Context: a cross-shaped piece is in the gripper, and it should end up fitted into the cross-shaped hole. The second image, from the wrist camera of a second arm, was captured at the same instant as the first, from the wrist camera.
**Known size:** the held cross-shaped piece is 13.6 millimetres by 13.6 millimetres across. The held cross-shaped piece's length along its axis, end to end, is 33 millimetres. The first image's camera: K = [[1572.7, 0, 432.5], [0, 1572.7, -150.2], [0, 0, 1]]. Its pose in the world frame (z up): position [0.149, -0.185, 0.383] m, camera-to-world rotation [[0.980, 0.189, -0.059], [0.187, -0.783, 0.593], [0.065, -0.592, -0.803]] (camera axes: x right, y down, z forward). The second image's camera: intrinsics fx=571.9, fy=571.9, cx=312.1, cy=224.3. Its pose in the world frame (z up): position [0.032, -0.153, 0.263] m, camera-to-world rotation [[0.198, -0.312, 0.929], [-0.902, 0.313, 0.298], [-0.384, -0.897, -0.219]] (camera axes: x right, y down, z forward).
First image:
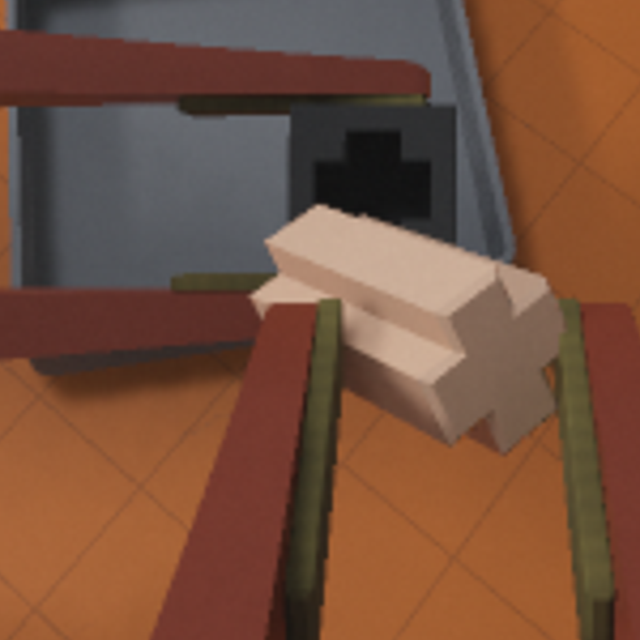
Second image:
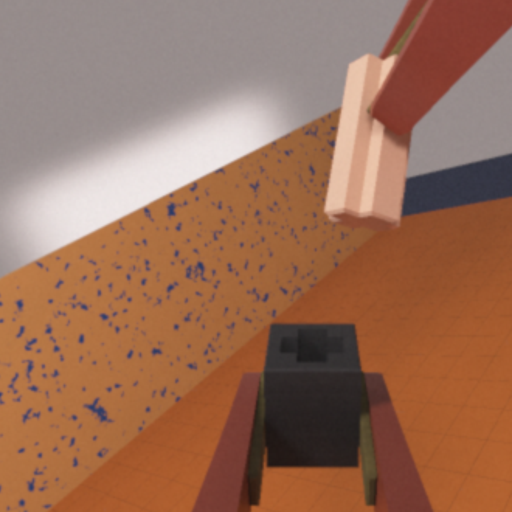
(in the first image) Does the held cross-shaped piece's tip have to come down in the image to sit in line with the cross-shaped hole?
no
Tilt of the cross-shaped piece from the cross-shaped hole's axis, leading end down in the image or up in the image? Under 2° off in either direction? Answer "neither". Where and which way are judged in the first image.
up
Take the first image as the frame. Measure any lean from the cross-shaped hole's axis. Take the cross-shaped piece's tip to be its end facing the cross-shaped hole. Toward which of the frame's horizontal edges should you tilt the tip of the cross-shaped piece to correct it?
Toward the bottom edge
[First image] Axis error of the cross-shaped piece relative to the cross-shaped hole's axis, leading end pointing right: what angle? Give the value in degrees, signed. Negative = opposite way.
-31
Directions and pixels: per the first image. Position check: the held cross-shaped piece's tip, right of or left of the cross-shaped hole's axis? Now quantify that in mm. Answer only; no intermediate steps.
left, 3.8 mm
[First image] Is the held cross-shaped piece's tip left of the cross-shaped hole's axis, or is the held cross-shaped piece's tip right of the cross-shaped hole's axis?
left
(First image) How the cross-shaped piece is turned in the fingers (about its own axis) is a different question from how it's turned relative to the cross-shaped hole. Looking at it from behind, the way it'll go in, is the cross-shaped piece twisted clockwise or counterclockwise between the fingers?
counterclockwise
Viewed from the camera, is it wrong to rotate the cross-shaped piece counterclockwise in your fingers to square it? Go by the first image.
Yes
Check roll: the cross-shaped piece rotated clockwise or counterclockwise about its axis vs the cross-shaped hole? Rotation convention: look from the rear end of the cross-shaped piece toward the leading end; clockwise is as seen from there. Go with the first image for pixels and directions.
counterclockwise
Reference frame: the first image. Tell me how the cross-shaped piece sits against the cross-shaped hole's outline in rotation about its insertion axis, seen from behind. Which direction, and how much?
Counterclockwise, 31 degrees
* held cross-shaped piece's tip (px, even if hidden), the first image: [318, 281]
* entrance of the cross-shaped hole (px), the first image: [372, 189]
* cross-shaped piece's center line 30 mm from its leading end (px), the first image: [484, 354]
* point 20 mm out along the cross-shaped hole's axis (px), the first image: [363, 184]
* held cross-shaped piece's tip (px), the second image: [361, 222]
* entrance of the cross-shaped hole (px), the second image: [312, 344]
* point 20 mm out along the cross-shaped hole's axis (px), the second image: [312, 258]
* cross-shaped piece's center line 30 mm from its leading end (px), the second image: [382, 82]
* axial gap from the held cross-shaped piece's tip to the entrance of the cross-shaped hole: 29.0 mm
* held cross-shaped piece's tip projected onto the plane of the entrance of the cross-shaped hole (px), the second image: [357, 353]
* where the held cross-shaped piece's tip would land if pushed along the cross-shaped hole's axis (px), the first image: [338, 274]
